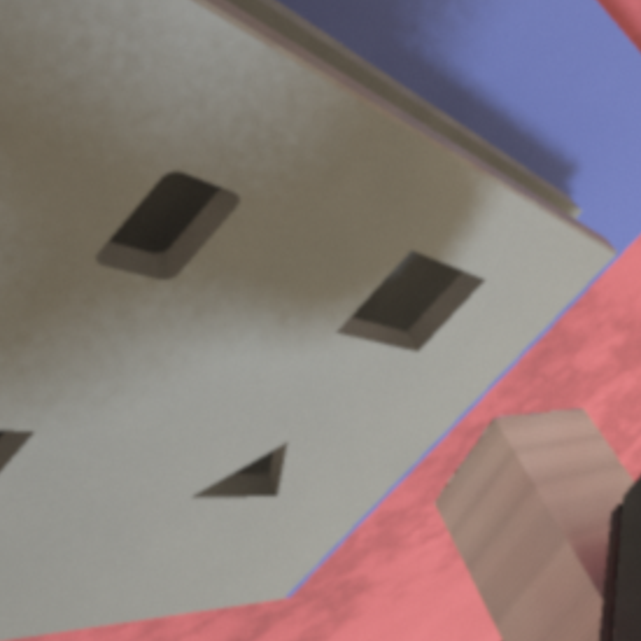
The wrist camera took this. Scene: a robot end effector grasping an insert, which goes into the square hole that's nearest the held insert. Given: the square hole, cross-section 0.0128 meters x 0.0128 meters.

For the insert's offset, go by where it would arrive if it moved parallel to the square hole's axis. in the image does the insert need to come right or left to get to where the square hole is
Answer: left

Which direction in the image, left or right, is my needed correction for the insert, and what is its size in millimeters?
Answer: Left, 1 mm

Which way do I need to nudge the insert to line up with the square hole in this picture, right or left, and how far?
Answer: Left, 1 mm

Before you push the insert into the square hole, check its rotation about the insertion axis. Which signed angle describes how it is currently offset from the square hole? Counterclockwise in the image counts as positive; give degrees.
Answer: +15°

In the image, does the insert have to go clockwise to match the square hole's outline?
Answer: Yes.

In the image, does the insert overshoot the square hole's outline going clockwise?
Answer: No.
